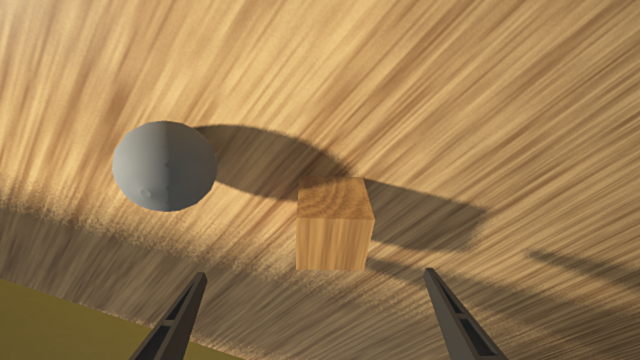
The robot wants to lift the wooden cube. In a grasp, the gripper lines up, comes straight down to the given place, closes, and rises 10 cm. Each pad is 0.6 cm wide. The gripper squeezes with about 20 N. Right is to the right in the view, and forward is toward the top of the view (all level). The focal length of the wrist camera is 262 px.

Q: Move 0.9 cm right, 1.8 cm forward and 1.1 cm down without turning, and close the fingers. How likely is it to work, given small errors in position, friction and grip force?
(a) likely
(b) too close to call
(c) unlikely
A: a
